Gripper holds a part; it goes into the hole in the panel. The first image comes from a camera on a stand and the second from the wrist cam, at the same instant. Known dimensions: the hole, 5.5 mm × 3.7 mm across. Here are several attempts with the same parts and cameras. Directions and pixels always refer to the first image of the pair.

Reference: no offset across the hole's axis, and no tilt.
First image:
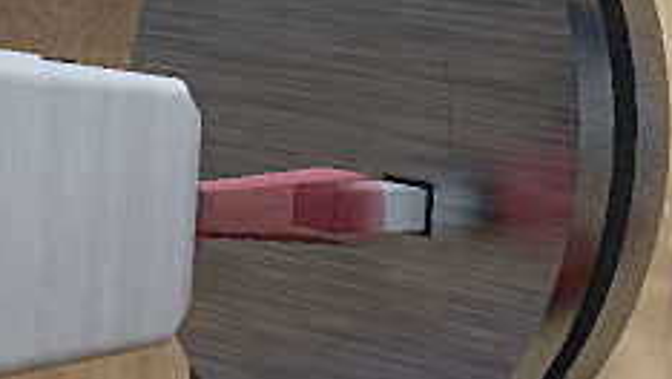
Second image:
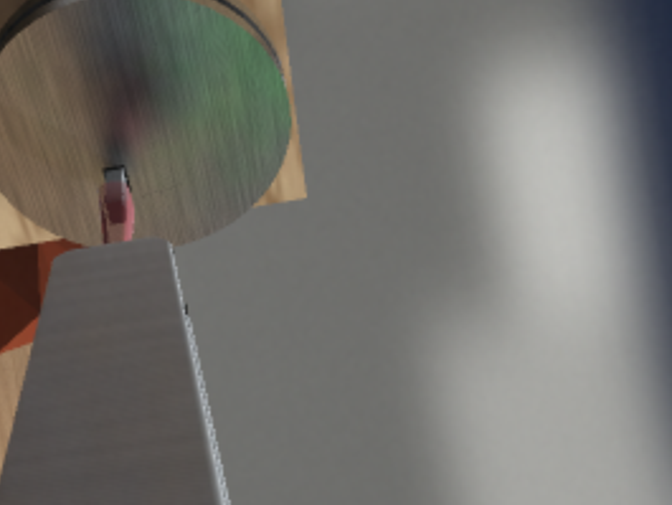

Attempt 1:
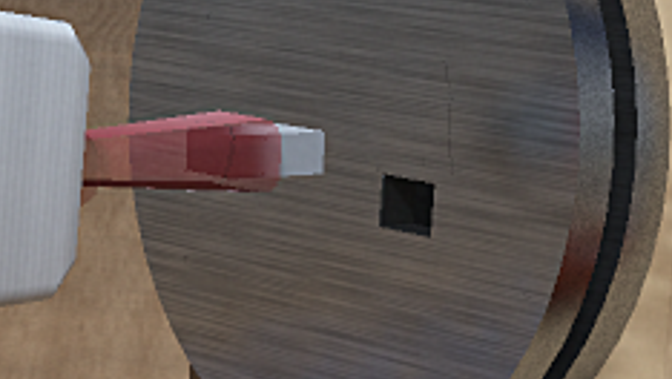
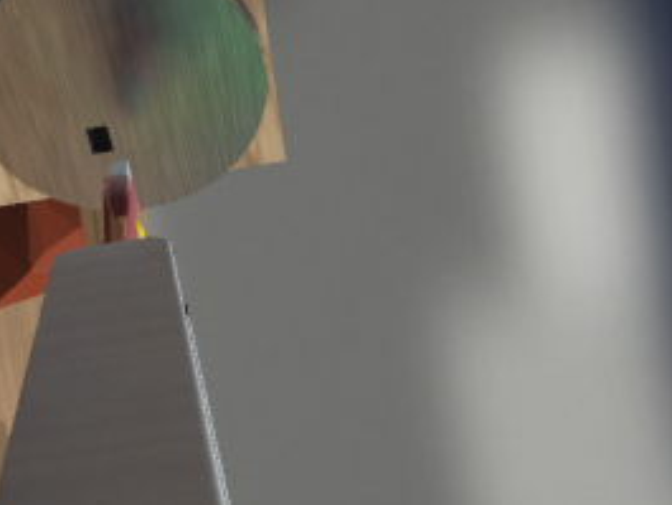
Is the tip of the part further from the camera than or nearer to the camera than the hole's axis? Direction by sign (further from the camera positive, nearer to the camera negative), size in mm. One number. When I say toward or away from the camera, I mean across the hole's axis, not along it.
0

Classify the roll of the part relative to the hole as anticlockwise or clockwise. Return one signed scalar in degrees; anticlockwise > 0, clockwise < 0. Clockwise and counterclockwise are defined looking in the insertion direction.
0

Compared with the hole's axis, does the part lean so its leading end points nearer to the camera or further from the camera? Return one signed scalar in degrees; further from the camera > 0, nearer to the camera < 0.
1

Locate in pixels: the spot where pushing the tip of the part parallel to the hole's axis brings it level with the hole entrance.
(409, 147)

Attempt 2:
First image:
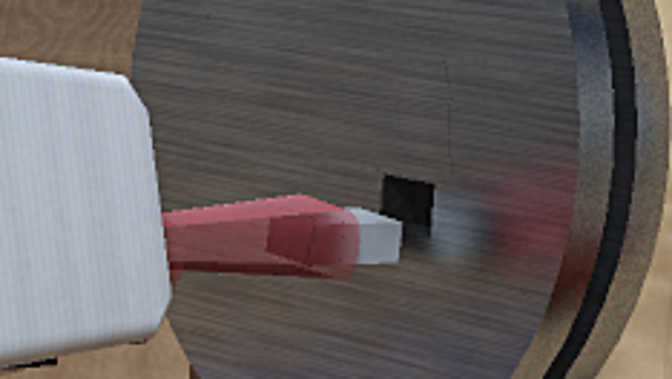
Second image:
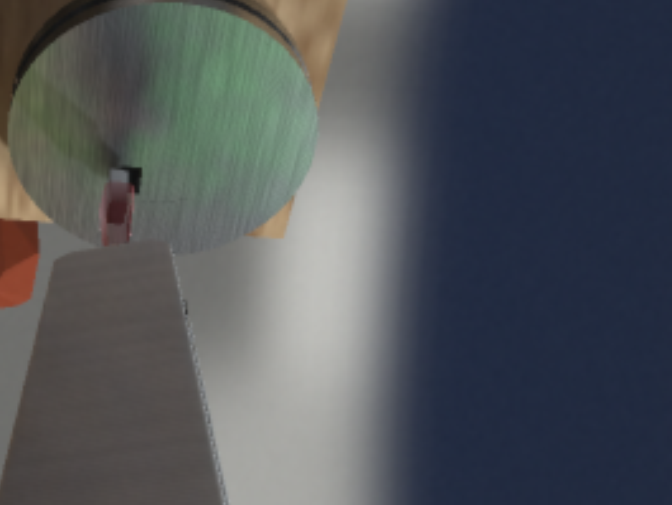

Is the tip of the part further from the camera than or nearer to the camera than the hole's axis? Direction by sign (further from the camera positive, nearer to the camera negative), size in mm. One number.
1

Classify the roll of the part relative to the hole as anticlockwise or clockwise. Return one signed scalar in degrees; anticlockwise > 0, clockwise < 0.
-5

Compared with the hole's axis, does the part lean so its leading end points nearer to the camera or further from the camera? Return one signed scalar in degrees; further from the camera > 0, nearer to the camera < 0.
0

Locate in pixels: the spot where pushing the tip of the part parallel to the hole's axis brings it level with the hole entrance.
(395, 234)

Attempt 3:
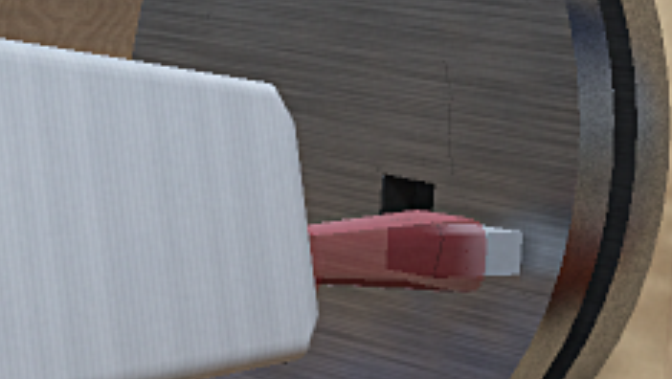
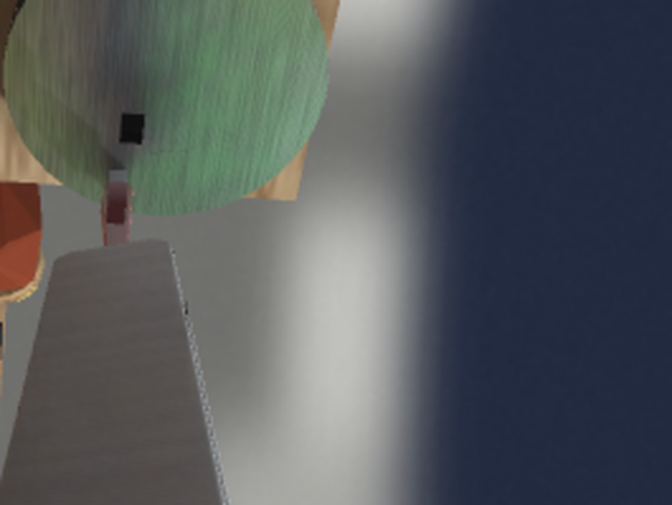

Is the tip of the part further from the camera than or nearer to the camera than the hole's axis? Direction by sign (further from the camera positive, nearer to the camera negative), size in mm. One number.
-10

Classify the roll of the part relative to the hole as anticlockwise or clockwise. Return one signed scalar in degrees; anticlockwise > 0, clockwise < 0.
1

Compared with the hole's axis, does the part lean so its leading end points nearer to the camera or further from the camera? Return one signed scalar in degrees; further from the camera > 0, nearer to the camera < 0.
4

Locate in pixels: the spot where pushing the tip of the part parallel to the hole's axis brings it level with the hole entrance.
(500, 248)

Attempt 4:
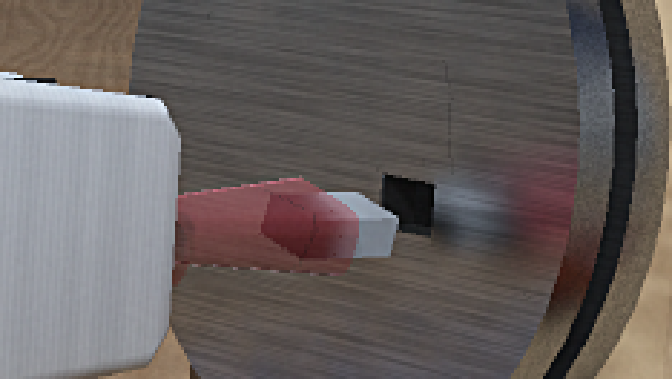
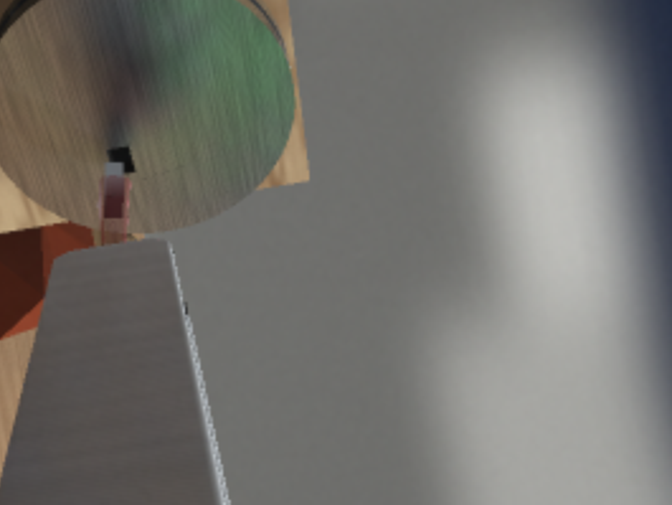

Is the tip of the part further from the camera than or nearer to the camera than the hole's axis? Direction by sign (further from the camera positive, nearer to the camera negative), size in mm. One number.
0

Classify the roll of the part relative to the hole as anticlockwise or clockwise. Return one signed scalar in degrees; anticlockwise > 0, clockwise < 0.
-16

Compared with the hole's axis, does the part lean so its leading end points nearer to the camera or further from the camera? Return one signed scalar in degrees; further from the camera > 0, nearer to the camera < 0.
3

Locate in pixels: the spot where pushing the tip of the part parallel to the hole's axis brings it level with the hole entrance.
(405, 223)
